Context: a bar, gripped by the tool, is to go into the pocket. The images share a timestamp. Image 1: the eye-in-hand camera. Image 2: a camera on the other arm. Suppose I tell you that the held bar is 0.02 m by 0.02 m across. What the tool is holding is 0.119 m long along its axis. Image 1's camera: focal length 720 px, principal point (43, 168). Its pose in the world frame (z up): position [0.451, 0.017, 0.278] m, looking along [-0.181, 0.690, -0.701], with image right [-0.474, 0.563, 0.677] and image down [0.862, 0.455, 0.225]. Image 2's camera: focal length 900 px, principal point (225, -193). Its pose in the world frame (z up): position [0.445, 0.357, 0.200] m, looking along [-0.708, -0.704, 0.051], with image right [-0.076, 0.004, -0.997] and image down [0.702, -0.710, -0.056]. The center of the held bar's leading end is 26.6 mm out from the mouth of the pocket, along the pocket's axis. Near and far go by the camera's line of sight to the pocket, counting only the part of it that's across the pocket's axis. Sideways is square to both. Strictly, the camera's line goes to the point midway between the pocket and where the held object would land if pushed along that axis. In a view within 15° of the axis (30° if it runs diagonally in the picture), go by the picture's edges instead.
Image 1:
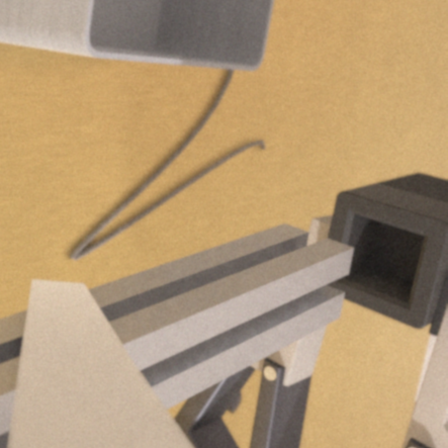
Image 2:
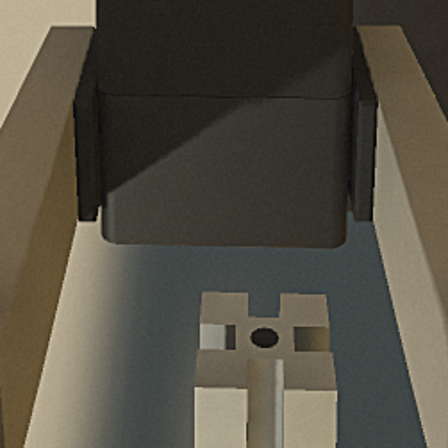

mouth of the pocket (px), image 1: (378, 258)
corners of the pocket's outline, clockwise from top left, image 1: (352, 214), (422, 236), (406, 304), (338, 277)
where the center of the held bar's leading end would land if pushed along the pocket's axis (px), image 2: (266, 177)
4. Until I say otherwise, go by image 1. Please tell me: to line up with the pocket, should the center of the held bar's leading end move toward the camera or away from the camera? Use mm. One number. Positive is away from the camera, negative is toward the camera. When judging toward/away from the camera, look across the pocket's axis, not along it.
-4.6
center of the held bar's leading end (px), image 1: (311, 269)
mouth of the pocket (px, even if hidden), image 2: (226, 176)
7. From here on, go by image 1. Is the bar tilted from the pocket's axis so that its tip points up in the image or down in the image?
up
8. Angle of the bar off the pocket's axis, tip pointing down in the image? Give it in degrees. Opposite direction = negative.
-2
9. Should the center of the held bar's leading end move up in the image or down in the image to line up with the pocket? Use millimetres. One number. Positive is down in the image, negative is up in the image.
3.6
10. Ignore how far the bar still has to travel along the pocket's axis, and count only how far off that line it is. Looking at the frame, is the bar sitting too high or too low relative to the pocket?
Too high
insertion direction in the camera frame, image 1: [0.76, -0.10, 0.64]
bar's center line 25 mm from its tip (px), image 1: (258, 292)
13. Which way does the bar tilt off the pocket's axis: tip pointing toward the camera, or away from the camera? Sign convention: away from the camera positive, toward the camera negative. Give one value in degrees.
-1
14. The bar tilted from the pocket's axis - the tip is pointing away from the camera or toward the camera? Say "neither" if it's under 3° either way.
neither
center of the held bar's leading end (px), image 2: (264, 337)
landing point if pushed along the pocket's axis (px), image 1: (359, 252)
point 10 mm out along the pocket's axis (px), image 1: (362, 264)
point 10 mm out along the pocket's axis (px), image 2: (226, 237)
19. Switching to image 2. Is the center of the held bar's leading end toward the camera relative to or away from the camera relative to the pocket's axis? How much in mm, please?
0.2 mm toward
